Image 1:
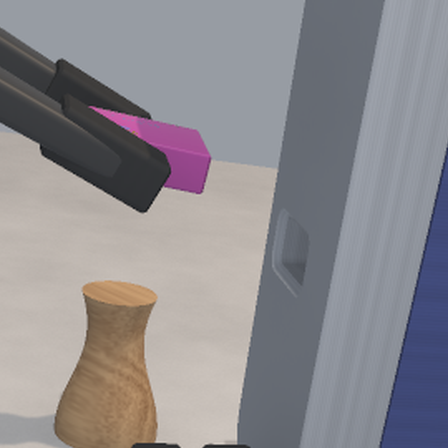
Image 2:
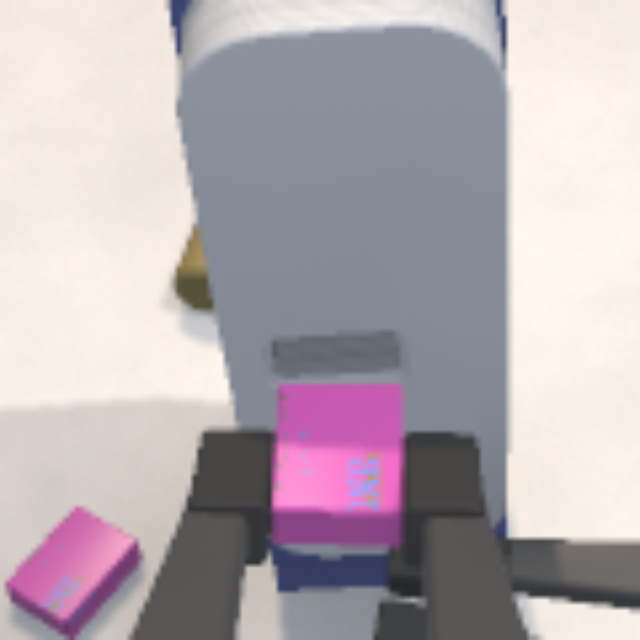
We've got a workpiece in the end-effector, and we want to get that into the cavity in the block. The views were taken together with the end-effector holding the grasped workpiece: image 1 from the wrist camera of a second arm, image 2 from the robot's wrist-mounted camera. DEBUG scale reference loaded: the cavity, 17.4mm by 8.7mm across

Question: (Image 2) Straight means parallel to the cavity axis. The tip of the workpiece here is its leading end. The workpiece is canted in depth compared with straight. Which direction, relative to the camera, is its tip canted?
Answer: Away from the camera
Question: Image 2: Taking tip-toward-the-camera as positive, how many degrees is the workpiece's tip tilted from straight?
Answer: -5.6 degrees
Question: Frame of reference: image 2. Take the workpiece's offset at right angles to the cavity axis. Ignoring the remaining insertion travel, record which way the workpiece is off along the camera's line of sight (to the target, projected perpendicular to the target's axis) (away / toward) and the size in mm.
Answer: Toward, 14.2 mm
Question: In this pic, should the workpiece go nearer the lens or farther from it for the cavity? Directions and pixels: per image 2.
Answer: Farther
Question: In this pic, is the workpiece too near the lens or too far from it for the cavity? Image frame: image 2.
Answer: Too near
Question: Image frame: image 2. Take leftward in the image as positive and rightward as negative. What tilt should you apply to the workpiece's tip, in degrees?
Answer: 2.6°
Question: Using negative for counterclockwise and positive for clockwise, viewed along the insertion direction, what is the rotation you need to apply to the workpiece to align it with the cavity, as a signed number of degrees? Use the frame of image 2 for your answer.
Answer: -4.4°
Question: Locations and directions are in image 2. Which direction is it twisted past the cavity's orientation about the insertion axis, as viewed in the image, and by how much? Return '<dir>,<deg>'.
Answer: clockwise,4.4
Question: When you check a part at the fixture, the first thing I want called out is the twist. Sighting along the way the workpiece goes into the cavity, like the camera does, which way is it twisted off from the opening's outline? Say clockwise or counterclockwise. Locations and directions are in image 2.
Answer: clockwise
